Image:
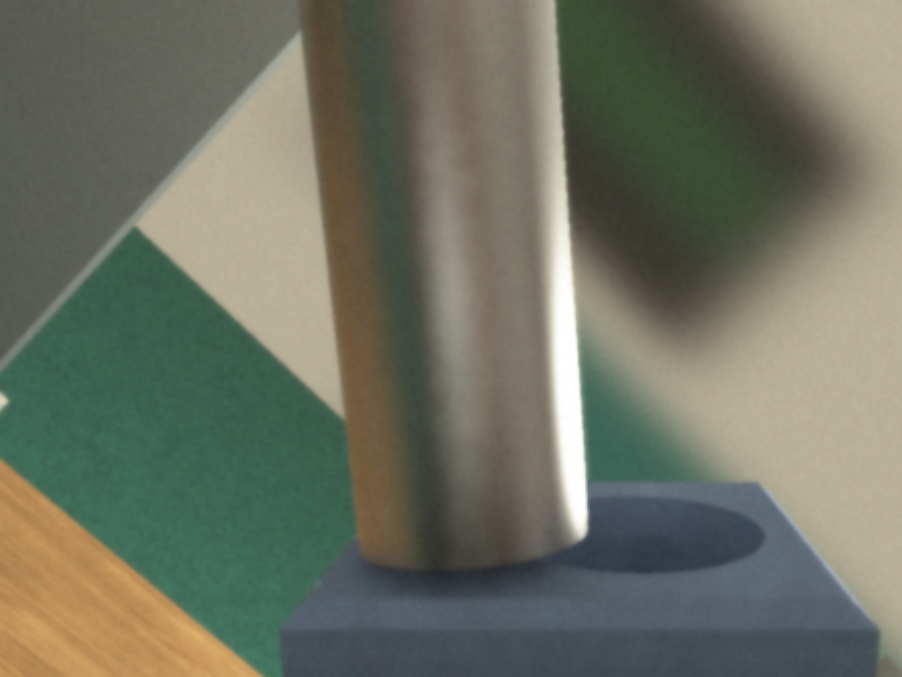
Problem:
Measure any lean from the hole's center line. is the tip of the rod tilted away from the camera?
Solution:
no
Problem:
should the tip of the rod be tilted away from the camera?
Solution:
yes
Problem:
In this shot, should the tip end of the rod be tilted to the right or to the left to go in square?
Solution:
It should be tilted to the left.
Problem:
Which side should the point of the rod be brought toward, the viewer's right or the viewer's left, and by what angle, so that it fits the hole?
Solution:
The viewer's left, 3°
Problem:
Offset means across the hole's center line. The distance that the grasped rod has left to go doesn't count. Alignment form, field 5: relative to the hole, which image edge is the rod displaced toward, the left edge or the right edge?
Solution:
Left edge
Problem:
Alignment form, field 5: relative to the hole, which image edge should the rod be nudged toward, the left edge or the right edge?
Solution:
Right edge
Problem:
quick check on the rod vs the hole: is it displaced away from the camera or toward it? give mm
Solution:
toward the camera, 5.4 mm
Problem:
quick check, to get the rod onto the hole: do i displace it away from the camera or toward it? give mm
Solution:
away from the camera, 5.4 mm
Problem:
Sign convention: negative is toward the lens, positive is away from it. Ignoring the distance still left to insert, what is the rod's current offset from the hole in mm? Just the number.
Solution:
-5.4
